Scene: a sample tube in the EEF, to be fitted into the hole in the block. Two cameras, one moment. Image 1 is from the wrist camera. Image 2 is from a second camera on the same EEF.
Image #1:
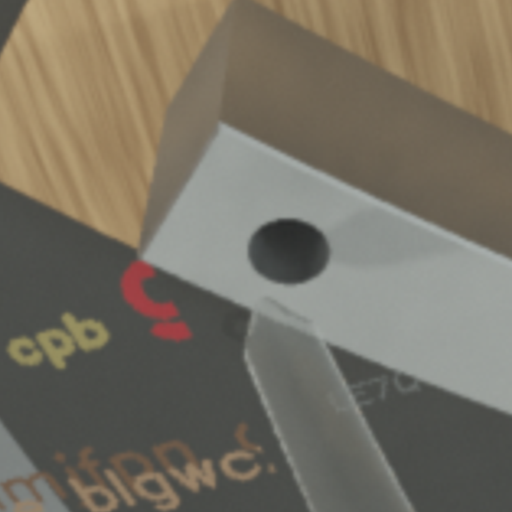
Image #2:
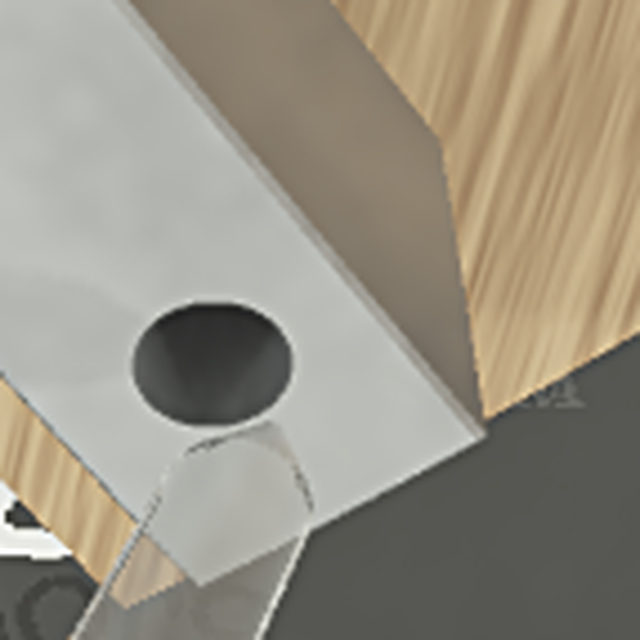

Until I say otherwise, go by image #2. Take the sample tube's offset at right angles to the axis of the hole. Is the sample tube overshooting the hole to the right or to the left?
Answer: right

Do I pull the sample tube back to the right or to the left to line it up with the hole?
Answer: left

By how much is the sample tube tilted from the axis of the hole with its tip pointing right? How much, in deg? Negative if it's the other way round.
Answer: 15

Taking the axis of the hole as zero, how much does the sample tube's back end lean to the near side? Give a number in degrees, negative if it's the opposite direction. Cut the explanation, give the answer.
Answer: 8
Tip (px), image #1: (263, 303)
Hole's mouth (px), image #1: (288, 252)
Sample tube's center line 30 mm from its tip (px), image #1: (349, 486)
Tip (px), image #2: (270, 437)
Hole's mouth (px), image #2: (212, 365)
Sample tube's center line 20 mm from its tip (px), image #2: (178, 618)
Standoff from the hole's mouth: 7.8 mm
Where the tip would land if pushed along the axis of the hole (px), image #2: (268, 360)
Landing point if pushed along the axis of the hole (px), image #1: (264, 263)

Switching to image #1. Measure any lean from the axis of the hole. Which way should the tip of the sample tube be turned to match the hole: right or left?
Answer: Right

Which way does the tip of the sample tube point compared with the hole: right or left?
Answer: Left
